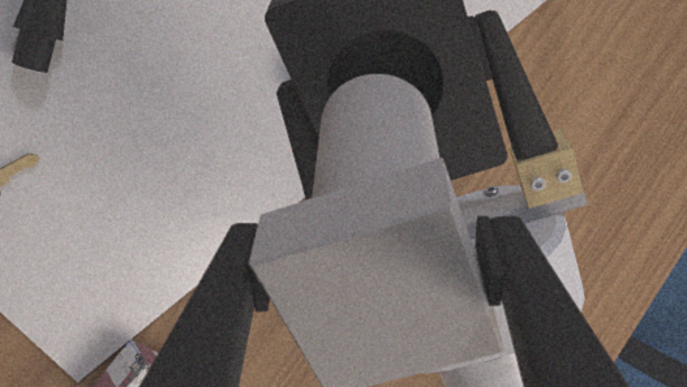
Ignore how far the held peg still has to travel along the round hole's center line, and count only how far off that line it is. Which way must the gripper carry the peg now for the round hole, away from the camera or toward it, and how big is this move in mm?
Toward the camera, 5 mm.
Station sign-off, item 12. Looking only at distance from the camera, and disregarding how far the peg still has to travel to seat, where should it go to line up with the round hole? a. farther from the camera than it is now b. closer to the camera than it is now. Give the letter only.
b
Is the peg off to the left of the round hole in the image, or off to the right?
It's off to the left.
